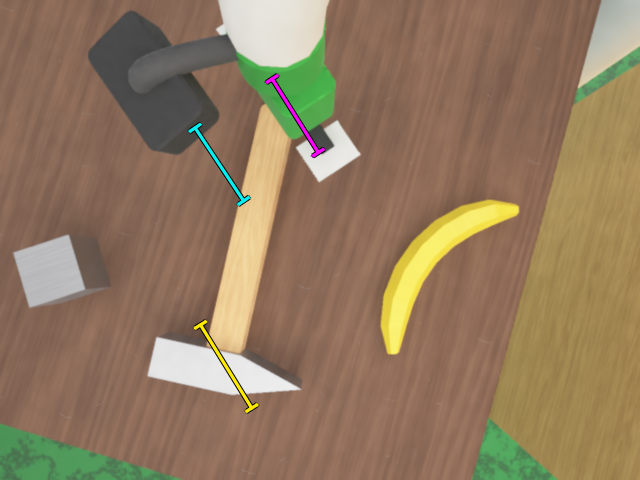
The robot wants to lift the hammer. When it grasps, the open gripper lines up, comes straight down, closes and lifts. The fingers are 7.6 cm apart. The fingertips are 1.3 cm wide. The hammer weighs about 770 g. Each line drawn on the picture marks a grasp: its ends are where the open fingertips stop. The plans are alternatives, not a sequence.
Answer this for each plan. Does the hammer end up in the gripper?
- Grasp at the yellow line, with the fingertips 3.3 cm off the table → No.
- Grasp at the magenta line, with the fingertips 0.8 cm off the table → No.
